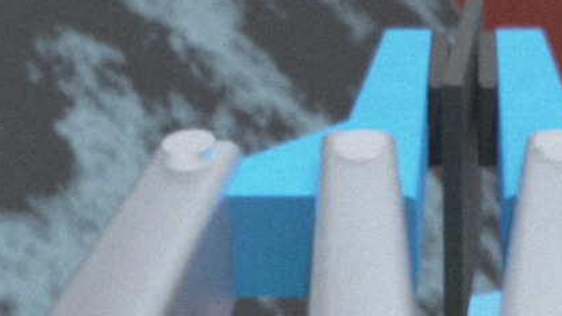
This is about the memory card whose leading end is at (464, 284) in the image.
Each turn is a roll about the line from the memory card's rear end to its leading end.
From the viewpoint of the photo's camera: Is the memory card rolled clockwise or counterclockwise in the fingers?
clockwise
